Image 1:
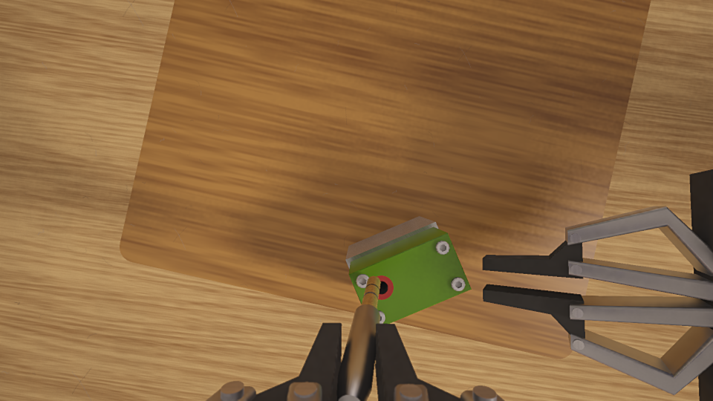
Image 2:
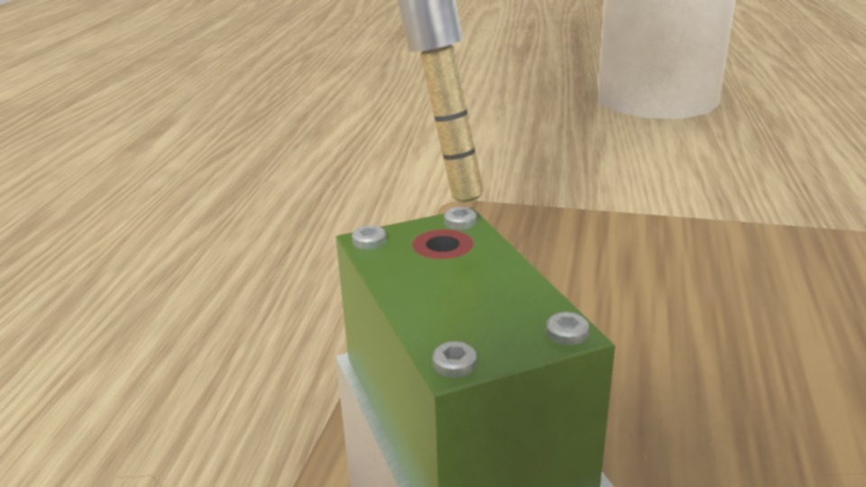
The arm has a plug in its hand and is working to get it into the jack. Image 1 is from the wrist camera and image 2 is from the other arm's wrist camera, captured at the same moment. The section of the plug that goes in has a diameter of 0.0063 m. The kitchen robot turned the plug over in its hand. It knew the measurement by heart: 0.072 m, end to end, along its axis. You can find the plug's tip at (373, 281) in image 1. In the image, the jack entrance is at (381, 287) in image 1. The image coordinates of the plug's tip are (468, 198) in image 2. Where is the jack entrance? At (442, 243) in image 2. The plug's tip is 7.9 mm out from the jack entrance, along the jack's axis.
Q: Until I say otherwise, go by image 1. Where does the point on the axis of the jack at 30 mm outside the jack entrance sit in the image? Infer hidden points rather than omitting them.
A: (386, 308)

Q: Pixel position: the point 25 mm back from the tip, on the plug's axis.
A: (368, 309)

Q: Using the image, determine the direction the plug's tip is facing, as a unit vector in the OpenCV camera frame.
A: [0.14, -0.19, 0.97]

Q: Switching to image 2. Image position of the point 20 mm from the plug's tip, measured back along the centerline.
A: (447, 98)

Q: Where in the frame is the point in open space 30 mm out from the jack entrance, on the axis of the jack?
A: (438, 96)

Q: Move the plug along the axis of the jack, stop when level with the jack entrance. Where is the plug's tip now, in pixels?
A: (468, 233)

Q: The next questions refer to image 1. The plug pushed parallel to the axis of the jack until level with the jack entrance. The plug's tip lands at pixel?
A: (373, 277)

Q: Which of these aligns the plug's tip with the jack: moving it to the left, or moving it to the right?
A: right

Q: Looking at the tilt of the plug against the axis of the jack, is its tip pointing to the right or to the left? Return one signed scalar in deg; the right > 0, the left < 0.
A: 9.3

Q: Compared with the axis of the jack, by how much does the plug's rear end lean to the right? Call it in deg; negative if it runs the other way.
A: -9.3

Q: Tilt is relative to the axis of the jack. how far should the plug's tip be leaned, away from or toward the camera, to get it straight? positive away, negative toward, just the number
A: +9.4°

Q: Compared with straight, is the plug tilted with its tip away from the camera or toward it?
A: It's tilted with its tip toward the camera.

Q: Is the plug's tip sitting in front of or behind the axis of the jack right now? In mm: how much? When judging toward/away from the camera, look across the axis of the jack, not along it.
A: in front, 6 mm

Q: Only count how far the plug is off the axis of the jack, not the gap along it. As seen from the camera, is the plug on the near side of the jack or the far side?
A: near
